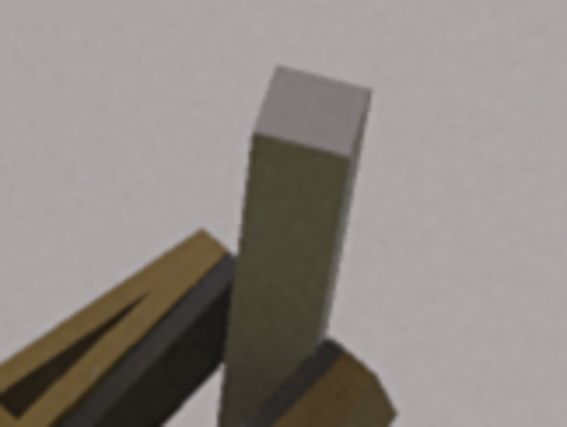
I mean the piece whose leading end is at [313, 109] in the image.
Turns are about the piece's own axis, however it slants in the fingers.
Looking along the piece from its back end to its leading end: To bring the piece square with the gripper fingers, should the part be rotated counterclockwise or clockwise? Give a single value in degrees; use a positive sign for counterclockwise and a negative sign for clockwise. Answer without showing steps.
32
